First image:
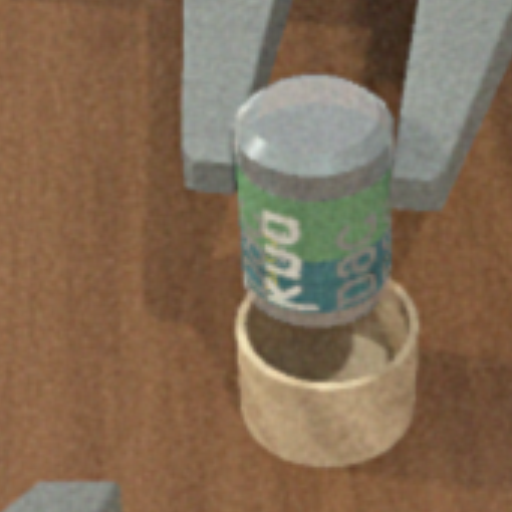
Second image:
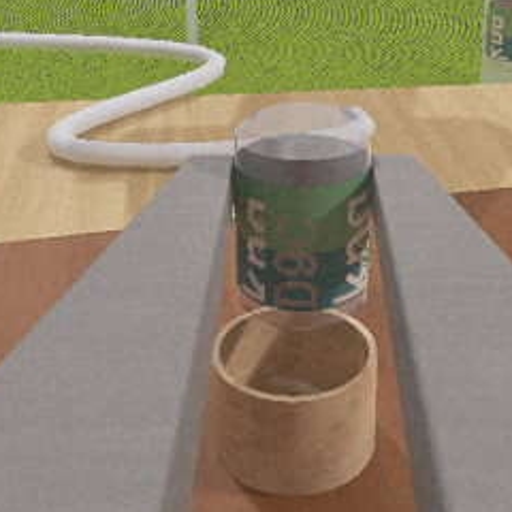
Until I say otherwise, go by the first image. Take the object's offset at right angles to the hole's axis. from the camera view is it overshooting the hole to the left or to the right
to the left
